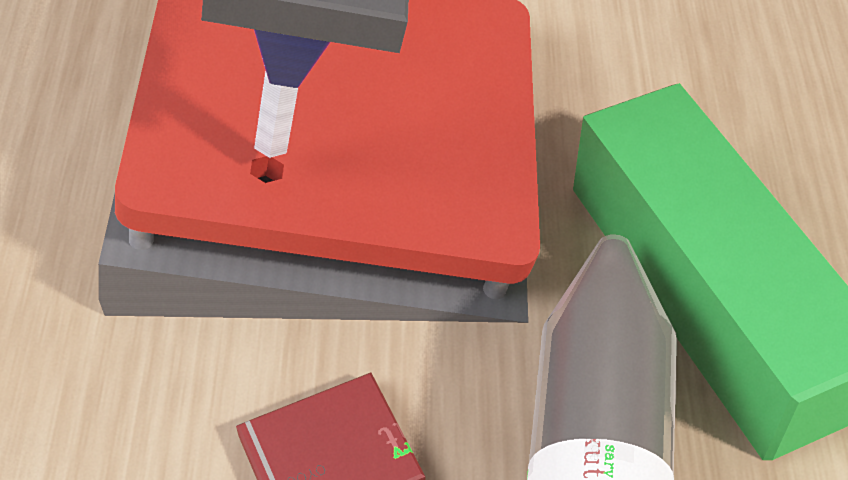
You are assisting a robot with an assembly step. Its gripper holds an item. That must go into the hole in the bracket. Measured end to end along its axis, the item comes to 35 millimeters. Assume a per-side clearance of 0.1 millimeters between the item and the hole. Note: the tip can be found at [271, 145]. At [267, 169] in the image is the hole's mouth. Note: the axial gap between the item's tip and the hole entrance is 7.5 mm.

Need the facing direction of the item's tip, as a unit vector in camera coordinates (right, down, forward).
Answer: [-0.20, 0.60, 0.77]
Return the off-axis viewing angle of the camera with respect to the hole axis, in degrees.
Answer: 41
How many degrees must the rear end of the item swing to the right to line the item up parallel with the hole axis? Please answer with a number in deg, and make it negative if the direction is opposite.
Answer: 0
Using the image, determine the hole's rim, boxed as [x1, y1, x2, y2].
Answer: [250, 155, 283, 182]
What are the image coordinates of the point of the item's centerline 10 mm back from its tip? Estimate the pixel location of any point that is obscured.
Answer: [276, 111]
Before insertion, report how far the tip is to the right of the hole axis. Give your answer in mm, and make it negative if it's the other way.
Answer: 0
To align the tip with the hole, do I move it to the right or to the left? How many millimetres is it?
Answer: 0 mm
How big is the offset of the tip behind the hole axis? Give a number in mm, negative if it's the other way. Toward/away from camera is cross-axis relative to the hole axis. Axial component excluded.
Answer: 0
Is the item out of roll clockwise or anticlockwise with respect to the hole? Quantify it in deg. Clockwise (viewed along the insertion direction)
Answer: 0°
